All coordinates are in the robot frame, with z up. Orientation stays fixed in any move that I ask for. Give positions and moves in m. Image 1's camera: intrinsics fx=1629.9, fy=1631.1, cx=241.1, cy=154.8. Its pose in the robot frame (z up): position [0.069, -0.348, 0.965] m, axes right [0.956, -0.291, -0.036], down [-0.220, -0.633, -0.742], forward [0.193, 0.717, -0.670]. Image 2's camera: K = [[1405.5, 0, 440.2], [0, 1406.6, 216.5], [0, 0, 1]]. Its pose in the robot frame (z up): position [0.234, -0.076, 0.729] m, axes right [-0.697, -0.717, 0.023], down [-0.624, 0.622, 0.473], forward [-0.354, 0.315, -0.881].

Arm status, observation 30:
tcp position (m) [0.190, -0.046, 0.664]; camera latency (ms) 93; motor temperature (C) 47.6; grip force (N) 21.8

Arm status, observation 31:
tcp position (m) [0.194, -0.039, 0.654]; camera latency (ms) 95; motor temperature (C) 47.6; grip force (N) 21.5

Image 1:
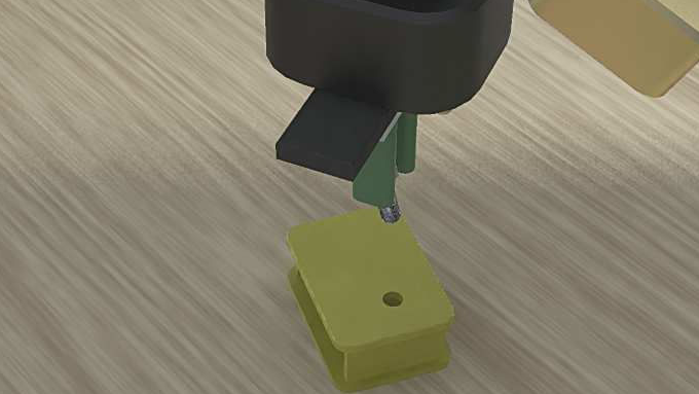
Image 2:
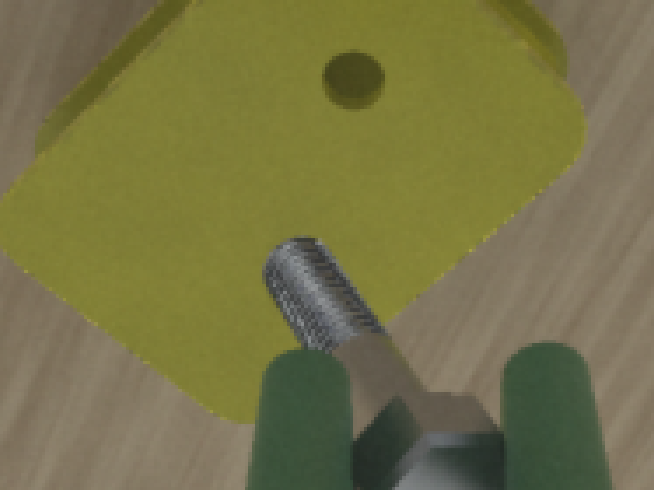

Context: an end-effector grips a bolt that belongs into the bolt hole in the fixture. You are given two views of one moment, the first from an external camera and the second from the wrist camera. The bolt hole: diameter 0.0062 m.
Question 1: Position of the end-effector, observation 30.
[0.190, -0.046, 0.664]
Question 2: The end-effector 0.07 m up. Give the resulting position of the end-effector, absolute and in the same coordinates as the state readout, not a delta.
[0.194, -0.039, 0.724]
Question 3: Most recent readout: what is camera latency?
95 ms
